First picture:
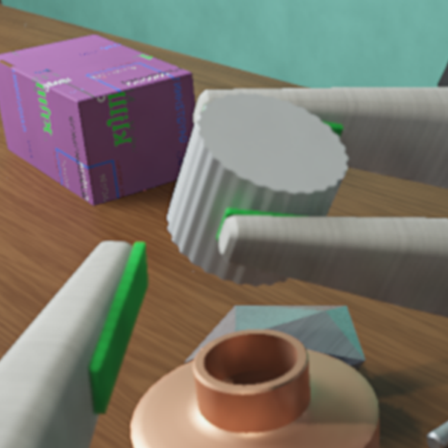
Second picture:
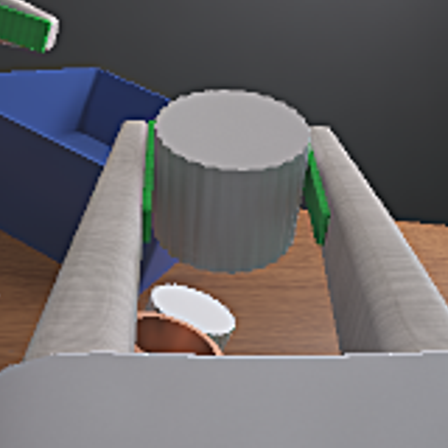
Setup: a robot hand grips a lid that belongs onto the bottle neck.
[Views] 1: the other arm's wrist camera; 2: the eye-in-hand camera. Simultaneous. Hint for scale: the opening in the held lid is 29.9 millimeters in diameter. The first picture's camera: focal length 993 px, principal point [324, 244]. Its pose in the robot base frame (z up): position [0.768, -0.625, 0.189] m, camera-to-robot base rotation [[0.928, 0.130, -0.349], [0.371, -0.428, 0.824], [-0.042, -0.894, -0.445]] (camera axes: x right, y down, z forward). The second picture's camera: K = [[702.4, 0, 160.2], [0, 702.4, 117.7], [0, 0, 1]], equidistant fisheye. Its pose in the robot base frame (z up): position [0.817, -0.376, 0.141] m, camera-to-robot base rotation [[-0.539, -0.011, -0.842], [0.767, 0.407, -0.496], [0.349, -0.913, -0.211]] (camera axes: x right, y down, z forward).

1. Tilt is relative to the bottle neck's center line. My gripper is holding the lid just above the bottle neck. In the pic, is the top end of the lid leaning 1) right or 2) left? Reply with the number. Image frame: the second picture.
2
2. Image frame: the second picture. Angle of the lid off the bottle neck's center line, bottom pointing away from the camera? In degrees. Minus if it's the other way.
22
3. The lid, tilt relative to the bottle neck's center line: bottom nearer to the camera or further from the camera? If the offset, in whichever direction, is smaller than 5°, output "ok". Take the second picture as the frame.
Further
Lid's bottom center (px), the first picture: [239, 233]
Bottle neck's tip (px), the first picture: [250, 358]
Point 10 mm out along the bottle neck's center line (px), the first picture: [247, 324]
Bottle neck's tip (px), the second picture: [172, 342]
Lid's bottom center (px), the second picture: [224, 225]
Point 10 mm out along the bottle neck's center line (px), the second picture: [186, 311]
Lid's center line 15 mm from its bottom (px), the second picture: [228, 175]
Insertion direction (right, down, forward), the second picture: [-0.35, 0.91, 0.21]
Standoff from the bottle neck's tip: 35.0 mm
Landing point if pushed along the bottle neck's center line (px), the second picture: [172, 342]
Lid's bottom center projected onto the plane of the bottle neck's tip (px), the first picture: [250, 358]
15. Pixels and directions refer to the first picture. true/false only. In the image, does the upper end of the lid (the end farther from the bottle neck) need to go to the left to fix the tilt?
true
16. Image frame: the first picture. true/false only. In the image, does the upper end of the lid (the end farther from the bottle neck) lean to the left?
false
